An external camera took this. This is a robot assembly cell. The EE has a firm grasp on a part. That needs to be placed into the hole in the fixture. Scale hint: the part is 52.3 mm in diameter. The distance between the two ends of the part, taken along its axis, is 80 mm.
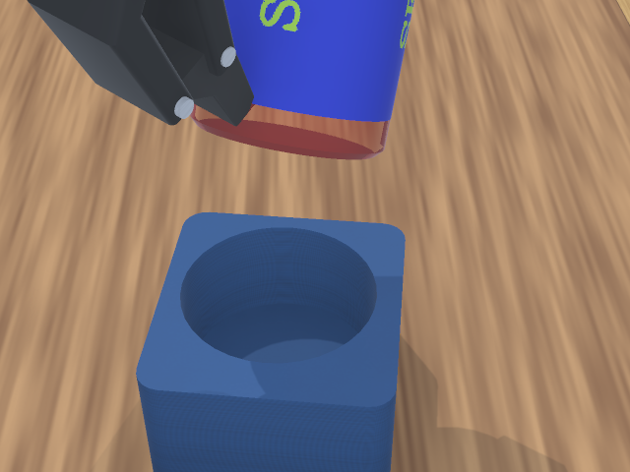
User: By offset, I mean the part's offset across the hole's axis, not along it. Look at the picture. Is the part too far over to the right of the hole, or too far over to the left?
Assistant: right
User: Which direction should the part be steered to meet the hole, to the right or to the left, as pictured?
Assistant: It should be steered to the left.
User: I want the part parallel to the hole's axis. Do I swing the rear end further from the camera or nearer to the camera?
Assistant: nearer
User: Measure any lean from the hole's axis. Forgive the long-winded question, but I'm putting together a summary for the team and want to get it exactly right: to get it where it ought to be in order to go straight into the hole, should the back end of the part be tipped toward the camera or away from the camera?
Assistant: Toward
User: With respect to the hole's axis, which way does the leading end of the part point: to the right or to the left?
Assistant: left
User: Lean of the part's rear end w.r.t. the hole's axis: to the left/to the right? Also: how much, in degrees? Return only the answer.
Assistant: 12 degrees right
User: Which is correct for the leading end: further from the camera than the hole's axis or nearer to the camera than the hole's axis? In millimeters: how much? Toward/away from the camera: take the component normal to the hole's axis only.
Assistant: 3.2 mm further
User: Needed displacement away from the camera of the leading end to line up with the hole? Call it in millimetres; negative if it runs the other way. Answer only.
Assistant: -3.2
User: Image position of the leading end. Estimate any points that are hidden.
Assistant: x=286, y=137
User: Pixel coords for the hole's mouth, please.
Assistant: x=278, y=290
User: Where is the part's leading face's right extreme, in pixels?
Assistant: x=375, y=153
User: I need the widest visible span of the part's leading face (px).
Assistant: 181
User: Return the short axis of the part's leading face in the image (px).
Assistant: 26
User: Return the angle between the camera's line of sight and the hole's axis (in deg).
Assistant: 47
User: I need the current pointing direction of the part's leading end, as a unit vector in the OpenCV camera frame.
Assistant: [-0.18, 0.96, 0.23]
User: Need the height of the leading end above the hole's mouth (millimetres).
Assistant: 52.5
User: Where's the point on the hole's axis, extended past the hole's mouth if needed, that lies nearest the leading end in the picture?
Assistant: x=273, y=145
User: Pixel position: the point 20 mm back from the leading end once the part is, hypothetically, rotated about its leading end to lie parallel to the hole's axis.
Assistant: x=284, y=72
